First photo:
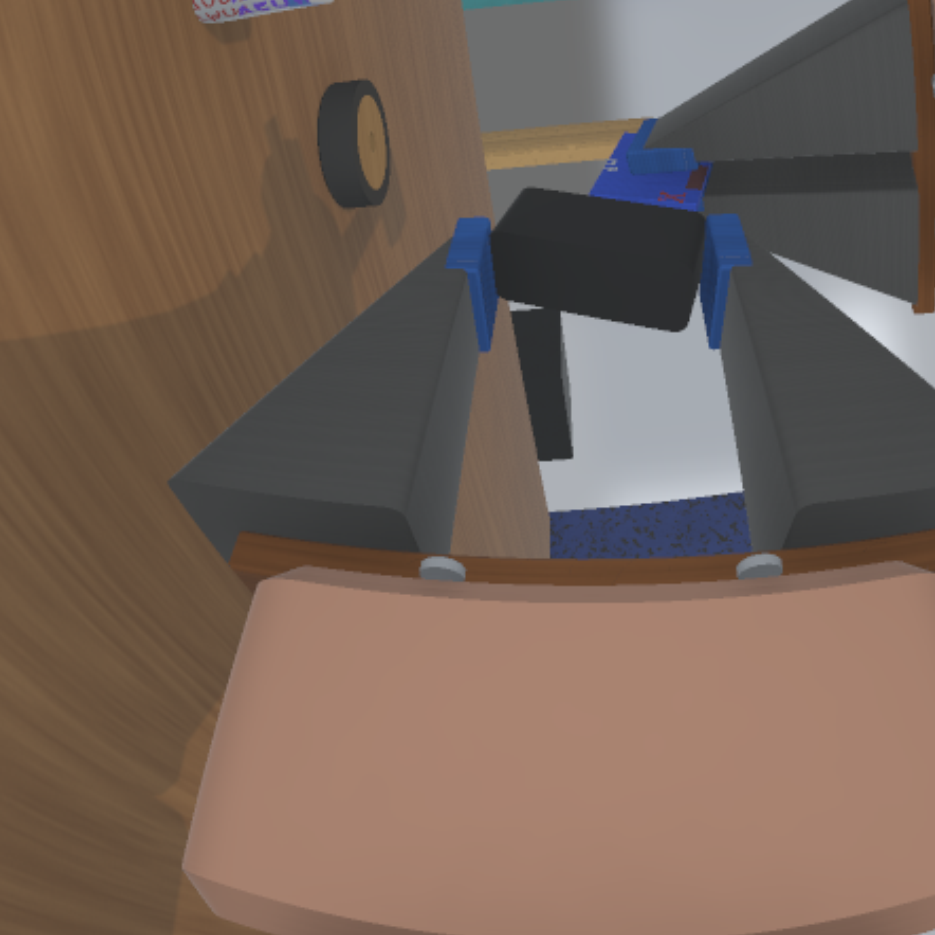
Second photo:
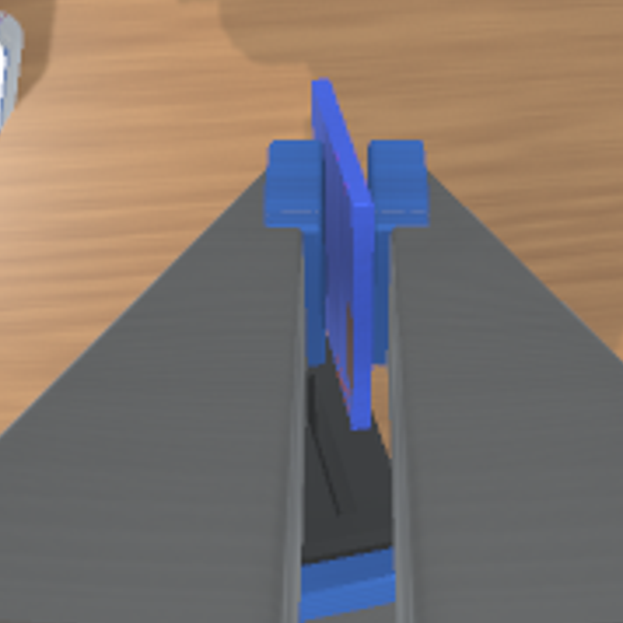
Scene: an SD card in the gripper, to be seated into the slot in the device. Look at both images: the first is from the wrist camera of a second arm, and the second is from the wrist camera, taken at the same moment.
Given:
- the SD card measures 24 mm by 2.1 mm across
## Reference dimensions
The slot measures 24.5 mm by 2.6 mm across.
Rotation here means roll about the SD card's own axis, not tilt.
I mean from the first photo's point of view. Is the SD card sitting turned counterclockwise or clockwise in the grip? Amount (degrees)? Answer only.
clockwise, 11°

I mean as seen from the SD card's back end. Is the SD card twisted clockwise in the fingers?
no
